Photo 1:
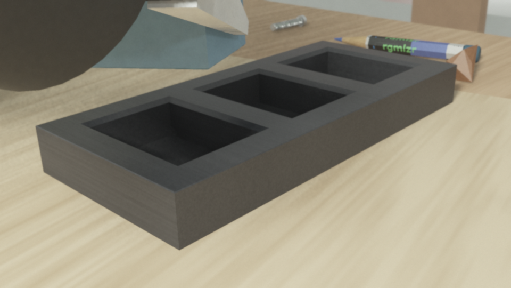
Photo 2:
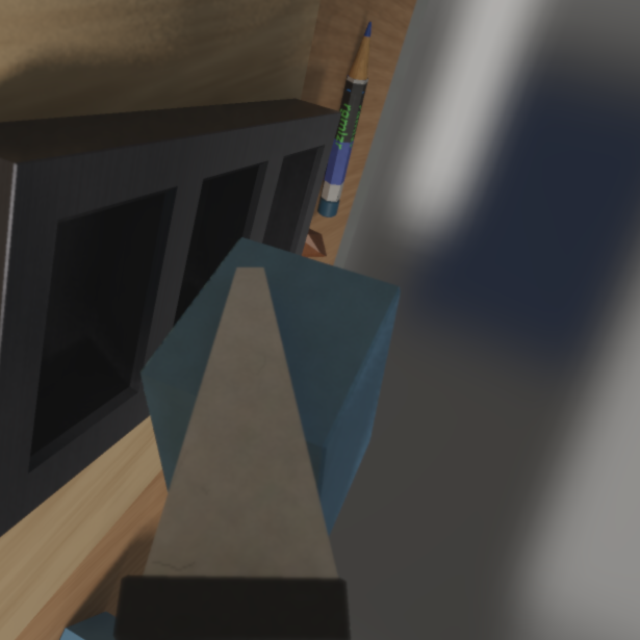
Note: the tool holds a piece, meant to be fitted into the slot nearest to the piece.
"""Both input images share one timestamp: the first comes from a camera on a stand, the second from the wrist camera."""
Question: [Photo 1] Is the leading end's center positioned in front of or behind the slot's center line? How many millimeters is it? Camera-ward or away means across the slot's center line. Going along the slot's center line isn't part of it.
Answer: in front, 3.7 mm
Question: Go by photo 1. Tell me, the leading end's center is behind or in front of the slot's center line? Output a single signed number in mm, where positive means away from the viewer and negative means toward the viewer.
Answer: -3.7
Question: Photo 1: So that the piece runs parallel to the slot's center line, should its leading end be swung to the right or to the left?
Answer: left
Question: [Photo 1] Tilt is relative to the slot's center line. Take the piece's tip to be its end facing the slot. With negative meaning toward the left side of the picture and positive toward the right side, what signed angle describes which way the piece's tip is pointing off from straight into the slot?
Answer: +2°
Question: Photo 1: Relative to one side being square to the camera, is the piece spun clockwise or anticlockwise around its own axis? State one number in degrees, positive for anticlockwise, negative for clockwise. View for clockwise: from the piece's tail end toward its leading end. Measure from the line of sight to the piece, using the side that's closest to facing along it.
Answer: -27
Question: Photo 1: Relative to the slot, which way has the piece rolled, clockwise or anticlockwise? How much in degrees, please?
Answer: anticlockwise, 26 deg
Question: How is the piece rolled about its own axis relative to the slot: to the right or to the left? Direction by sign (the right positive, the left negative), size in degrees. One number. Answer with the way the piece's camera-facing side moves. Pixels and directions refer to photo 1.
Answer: +26
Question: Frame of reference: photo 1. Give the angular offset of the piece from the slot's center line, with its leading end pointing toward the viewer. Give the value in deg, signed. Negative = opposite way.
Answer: +2
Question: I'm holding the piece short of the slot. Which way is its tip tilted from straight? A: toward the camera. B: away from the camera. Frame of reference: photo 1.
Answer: A
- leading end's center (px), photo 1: (159, 56)
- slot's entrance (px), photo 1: (172, 125)
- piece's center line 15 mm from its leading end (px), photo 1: (154, 14)
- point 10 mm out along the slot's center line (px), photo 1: (170, 101)
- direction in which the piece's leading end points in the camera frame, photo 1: [0.06, 0.93, 0.36]
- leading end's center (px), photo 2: (203, 383)
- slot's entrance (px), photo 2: (106, 323)
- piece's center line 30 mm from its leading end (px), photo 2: (332, 435)
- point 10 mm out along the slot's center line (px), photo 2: (142, 339)
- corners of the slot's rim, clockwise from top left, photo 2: (63, 227), (172, 194), (135, 389), (34, 462)
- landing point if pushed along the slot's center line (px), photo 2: (94, 334)
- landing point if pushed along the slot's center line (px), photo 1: (166, 129)
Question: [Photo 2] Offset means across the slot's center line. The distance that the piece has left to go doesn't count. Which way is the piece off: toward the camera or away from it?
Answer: Toward the camera, 3.1 mm.
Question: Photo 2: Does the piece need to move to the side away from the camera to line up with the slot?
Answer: Yes
